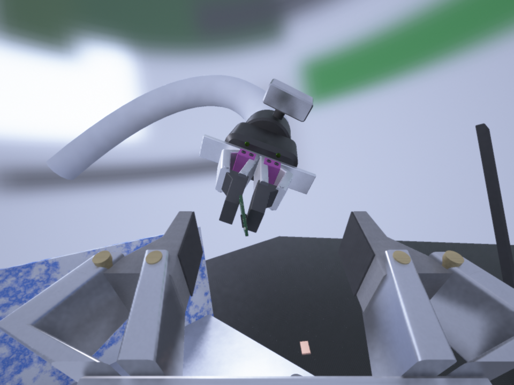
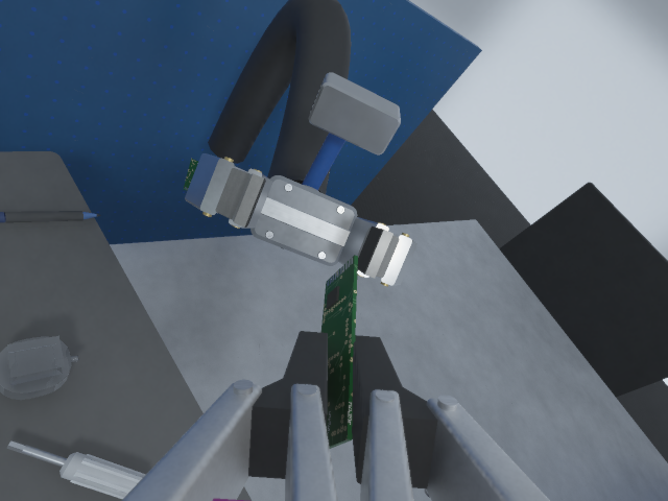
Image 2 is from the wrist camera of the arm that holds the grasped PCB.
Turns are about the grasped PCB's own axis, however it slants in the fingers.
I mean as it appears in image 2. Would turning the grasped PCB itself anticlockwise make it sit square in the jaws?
yes

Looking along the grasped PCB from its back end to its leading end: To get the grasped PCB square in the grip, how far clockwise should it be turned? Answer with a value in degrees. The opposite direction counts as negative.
-27.9
